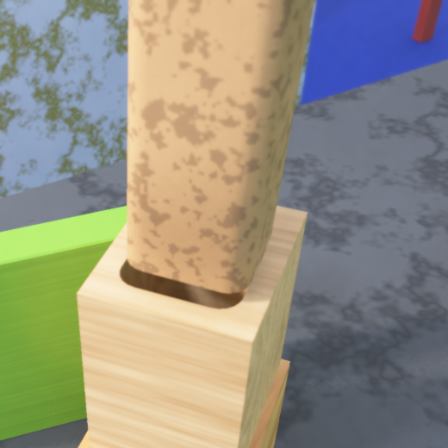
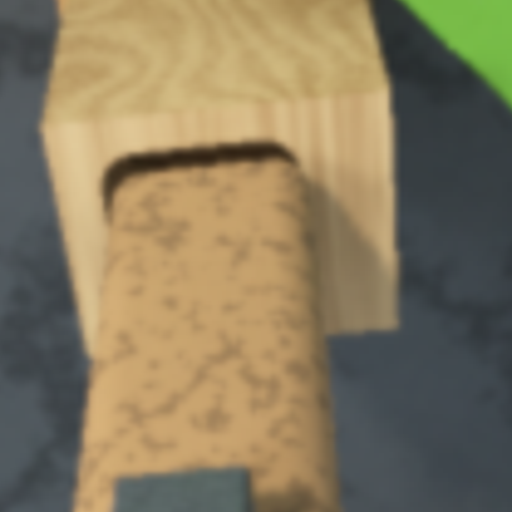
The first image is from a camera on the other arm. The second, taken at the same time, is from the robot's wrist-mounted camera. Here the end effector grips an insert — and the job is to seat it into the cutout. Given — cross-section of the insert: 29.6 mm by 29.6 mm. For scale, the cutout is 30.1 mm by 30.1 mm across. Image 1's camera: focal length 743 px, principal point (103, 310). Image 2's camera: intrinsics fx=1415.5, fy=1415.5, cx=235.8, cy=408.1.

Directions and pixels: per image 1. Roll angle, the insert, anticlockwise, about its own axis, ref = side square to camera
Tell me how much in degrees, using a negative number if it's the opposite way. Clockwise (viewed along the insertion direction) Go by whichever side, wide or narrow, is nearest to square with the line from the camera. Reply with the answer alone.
-14
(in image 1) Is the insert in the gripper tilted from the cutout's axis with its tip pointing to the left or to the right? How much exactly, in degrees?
2° left
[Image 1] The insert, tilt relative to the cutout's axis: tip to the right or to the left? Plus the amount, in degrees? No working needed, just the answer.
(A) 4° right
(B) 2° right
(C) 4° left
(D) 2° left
D
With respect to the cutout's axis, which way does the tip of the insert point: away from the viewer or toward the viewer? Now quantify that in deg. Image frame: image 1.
2° away
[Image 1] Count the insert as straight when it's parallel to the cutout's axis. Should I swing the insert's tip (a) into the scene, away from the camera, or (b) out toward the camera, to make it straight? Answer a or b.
b
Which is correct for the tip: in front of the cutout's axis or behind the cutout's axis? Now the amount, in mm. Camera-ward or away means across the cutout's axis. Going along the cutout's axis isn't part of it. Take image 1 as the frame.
1.4 mm behind
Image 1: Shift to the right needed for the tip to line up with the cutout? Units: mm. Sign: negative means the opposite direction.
-1.4
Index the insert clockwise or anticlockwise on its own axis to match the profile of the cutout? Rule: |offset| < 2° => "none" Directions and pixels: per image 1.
none
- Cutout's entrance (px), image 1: (193, 258)
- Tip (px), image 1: (200, 242)
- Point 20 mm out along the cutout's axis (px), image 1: (197, 188)
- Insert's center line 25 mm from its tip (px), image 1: (209, 152)
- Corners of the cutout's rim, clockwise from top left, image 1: (158, 211), (271, 237), (235, 314), (111, 281)
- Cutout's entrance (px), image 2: (207, 234)
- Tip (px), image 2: (219, 252)
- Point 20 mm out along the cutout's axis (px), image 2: (208, 306)
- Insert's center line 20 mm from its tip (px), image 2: (219, 330)
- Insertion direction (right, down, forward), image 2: [-0.02, -0.61, 0.79]
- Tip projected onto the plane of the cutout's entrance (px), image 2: (219, 238)
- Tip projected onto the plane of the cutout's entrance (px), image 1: (199, 255)
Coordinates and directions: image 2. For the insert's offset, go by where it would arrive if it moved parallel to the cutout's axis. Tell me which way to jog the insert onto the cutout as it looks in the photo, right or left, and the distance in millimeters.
Left, 1.8 millimeters
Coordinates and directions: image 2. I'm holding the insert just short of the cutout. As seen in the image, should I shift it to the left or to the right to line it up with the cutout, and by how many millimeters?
To the left, 1.8 mm
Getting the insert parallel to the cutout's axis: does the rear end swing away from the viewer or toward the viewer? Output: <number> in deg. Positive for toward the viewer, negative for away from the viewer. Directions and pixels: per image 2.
+2
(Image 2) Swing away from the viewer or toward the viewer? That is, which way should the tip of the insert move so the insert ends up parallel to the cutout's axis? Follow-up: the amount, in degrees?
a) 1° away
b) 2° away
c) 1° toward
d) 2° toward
b
